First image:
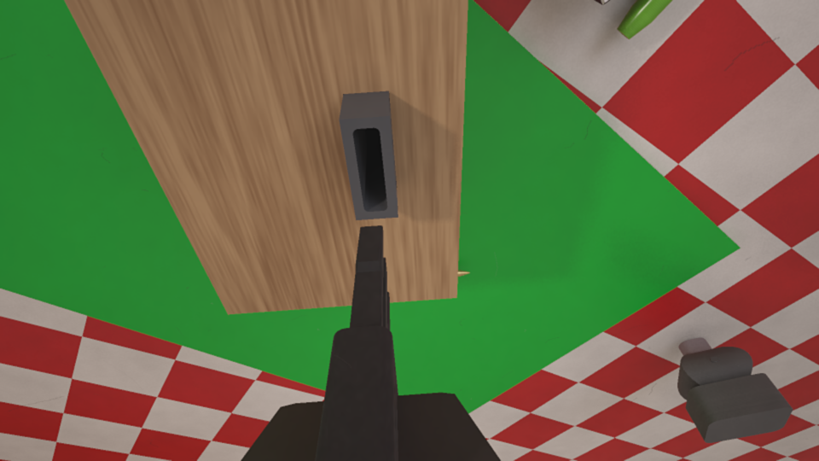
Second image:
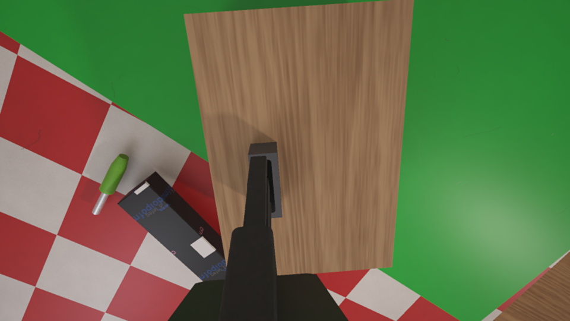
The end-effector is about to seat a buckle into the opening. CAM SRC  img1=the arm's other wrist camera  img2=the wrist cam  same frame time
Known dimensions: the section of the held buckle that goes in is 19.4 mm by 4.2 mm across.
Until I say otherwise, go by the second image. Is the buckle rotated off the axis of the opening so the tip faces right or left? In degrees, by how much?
1° left
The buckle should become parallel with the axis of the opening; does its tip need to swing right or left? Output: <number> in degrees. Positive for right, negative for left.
1
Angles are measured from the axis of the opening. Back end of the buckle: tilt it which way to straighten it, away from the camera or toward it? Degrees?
Toward the camera, 10°
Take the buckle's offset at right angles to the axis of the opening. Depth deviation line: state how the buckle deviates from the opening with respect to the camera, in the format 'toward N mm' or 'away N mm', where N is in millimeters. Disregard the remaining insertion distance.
toward 9.8 mm
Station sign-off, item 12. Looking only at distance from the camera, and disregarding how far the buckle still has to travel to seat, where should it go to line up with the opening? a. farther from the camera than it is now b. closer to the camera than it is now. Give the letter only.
a
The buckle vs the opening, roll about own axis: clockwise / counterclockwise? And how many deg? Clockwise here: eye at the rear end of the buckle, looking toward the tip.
0°
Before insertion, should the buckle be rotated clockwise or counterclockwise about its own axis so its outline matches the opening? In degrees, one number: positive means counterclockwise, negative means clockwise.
0
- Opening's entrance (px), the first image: [371, 172]
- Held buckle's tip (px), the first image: [375, 264]
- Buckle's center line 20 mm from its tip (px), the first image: [372, 339]
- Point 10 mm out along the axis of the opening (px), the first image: [370, 200]
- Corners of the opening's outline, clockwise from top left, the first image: [352, 129], [379, 127], [388, 210], [364, 212]
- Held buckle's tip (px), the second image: [261, 183]
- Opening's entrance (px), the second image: [265, 187]
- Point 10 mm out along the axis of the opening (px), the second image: [265, 201]
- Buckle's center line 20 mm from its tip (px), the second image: [259, 235]
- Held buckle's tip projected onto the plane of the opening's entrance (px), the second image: [263, 160]
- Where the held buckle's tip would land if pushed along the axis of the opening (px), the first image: [376, 210]
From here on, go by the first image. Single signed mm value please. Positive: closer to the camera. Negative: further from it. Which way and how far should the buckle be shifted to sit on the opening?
9.8
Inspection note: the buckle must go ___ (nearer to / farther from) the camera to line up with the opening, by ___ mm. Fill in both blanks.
Nearer to, 9.8 mm
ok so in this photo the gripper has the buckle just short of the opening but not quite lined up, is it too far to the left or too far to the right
too far to the right
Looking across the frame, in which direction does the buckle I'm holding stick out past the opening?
To the right.
